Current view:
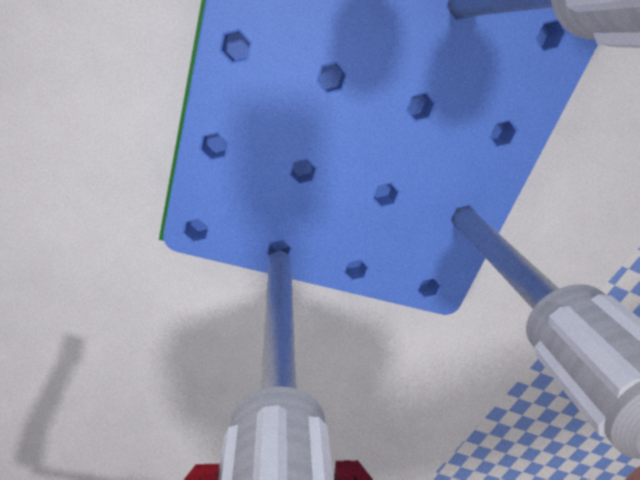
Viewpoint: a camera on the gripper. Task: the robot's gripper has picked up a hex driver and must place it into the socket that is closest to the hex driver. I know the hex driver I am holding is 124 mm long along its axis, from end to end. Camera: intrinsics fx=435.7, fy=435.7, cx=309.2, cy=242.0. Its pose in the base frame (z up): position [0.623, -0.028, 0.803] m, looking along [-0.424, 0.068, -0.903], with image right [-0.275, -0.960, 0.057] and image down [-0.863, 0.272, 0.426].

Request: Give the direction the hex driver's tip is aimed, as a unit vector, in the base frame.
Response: [0.00, 0.00, -1.00]

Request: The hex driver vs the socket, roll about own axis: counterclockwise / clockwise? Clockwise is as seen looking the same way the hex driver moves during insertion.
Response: Counterclockwise

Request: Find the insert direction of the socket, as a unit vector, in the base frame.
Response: [0.00, 0.00, -1.00]

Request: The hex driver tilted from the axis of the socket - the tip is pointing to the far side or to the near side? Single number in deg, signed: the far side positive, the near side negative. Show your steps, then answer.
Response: Tip at [279, 259]
50 mm back along its center line: [279, 331]
If it were straight, that would be at [279, 331]
The difference has a component of 0.0 px to the near side
At about 2.55 px/mm, that's 0.0 / 2.55 = 0.0 mm
Its back end leans asin(0.0 / 50) = 0° that way
So: 0

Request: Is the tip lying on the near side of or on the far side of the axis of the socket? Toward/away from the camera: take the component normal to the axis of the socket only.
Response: Far side

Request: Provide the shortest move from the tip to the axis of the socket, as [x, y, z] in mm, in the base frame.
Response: [1.3, 0.1, 0.0]

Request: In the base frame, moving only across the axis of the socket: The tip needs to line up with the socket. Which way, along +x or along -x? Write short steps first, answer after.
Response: Move right ≈ -0.5 mm, along [-0.31, -0.95, 0.00]
Move to the far side ≈ -1.2 mm, along [-0.95, 0.31, 0.00]
x: -0.5 × -0.31 + -1.2 × -0.95 = 1.3 mm
So: +x

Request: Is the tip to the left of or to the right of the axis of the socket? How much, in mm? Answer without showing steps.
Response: Right, 0.5 mm

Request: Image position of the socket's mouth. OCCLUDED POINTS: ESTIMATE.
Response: [278, 251]

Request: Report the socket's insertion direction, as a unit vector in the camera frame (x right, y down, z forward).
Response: [-0.06, -0.43, 0.90]

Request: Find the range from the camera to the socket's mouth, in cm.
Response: 19.0 cm

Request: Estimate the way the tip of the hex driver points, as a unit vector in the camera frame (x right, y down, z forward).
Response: [-0.06, -0.43, 0.90]

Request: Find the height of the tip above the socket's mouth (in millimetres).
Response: 4.9 mm

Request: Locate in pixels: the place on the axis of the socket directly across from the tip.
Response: [278, 256]

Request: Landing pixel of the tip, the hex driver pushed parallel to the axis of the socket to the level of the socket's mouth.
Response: [279, 254]

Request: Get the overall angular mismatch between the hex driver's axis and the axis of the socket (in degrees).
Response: 0°
